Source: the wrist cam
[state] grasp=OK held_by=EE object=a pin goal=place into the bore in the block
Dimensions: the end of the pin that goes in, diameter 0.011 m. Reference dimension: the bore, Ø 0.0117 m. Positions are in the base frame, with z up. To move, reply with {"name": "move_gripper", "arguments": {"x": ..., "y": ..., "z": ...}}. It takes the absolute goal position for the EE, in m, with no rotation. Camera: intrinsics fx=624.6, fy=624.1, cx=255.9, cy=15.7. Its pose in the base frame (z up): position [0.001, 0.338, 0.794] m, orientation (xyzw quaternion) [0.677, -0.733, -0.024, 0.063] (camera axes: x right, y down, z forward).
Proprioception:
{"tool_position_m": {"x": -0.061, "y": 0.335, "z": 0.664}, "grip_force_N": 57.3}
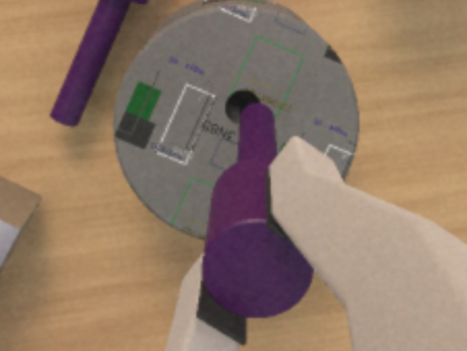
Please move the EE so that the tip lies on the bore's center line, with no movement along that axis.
{"name": "move_gripper", "arguments": {"x": -0.057, "y": 0.339, "z": 0.664}}
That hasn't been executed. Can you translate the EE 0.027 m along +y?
{"name": "move_gripper", "arguments": {"x": -0.061, "y": 0.362, "z": 0.664}}
